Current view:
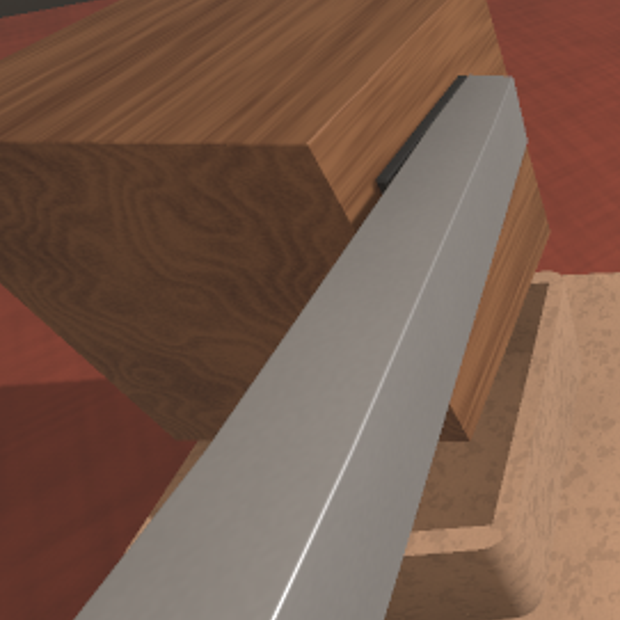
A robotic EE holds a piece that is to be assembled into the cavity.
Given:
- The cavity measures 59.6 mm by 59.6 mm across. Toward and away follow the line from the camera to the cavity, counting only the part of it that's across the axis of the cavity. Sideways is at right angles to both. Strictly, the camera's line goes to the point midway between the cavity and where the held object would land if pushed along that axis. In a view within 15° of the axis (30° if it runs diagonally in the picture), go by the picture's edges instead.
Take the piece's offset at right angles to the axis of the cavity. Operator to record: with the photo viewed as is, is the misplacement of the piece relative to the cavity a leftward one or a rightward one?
Rightward
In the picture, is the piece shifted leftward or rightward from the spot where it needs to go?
It's shifted rightward.
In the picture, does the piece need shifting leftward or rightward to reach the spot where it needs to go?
It needs shifting leftward.
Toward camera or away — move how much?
8.9 mm toward the camera.
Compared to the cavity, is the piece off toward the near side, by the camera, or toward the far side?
Toward the far side, 8.9 mm.
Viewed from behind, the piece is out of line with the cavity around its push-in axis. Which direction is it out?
Clockwise
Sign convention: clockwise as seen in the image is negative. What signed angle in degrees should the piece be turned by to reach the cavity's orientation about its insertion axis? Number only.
5
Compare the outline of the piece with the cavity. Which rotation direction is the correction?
Counterclockwise
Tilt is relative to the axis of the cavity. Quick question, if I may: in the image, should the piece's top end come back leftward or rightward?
It should come back 2° rightward.
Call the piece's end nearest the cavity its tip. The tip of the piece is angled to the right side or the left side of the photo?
It is angled to the right side.
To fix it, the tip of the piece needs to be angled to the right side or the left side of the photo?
It needs to be angled to the left side.
